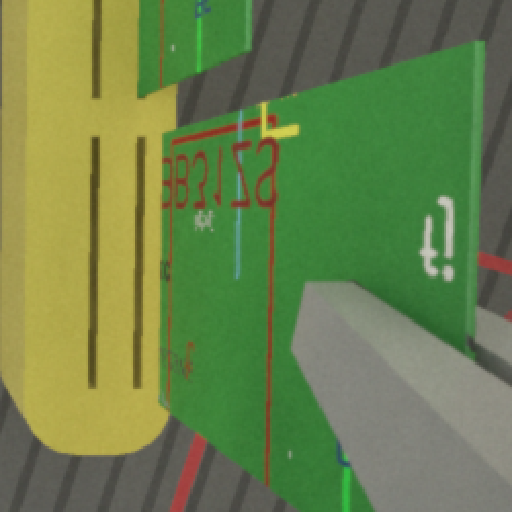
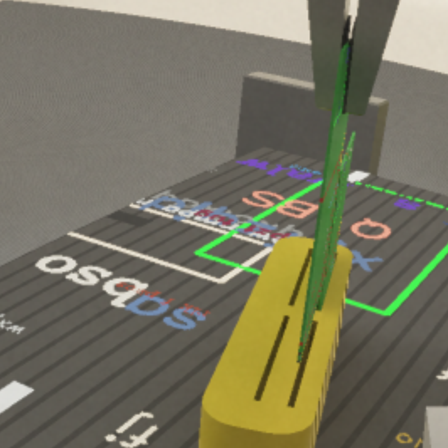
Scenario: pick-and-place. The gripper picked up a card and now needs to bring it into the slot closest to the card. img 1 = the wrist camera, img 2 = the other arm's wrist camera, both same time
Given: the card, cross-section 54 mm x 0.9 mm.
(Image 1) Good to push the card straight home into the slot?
Yes. It's lined up and straight, so push it straight in.
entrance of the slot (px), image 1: [139, 263]
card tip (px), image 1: [162, 269]
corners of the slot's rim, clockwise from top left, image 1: [136, 137], [146, 137], [141, 387], [132, 387]
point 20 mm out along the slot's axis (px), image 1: [171, 272]
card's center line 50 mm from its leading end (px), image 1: [282, 297]
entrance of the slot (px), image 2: [304, 360]
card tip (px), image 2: [311, 320]
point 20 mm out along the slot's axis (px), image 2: [312, 303]
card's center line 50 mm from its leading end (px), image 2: [333, 163]
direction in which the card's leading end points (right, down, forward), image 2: [-0.11, 0.85, 0.51]
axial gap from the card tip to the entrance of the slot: 0.014 m
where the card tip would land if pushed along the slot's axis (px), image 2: [304, 360]
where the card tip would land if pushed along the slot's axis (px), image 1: [140, 263]
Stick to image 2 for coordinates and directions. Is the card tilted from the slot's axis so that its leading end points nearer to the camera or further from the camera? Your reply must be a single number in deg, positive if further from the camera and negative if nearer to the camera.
-1
